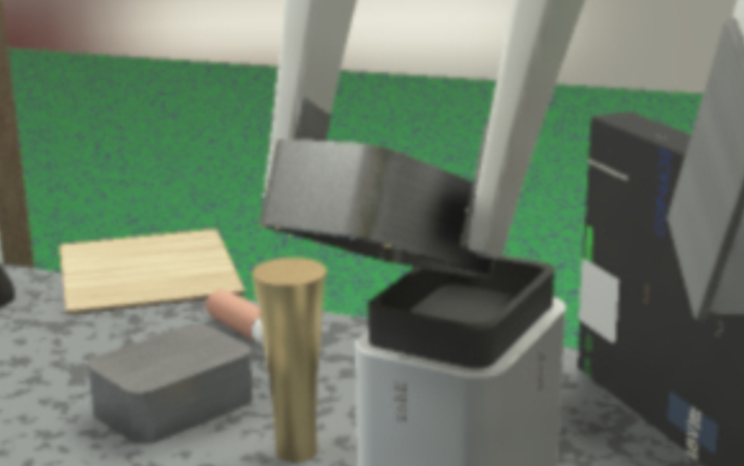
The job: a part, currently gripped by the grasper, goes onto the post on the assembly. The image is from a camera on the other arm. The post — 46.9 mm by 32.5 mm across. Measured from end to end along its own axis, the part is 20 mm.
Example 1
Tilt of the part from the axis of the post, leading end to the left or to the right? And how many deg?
left, 11 deg

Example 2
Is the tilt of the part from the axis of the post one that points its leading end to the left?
yes

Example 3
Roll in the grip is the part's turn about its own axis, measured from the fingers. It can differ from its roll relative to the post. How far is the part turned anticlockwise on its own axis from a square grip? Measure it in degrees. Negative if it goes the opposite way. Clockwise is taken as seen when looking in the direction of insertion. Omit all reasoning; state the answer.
-21

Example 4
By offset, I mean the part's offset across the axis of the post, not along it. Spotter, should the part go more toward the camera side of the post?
No

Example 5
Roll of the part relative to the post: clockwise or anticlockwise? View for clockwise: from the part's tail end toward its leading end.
clockwise

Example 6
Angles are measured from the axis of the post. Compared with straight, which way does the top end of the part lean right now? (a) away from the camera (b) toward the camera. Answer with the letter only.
a

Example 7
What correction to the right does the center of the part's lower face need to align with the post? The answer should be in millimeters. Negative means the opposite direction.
20.8

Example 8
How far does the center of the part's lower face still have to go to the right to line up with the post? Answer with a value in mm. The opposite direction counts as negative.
20.8
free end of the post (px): (464, 284)
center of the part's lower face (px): (376, 252)
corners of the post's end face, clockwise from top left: (359, 306), (444, 244), (561, 264), (487, 332)
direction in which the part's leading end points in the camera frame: [-0.21, 0.98, -0.06]
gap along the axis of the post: 13.1 mm
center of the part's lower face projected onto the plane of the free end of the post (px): (377, 304)
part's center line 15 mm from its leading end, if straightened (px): (375, 190)
